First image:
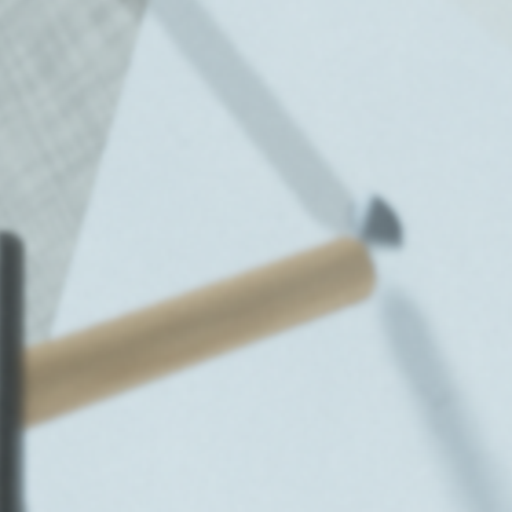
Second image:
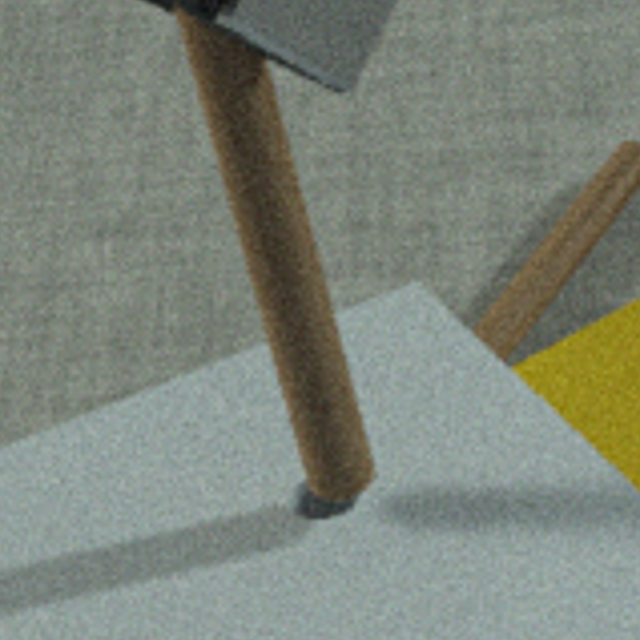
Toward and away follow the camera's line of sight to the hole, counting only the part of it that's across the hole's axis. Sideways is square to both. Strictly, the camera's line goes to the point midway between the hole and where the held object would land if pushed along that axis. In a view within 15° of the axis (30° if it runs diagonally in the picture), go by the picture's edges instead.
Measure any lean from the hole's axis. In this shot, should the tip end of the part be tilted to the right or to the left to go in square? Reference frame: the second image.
It should be tilted to the left.
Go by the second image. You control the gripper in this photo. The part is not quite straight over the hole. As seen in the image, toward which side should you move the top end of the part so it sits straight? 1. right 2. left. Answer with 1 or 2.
1
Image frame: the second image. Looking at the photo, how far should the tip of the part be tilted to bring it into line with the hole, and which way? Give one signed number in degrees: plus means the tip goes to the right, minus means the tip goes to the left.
-5°
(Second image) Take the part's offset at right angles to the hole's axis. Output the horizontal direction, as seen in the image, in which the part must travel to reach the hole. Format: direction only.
left
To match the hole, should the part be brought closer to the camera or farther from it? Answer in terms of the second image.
Farther
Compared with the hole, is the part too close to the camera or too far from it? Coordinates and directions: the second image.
Too close
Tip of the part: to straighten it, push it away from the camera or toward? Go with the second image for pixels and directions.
Away
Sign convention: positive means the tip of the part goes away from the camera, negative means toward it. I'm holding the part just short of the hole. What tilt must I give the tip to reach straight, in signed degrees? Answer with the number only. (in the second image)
5
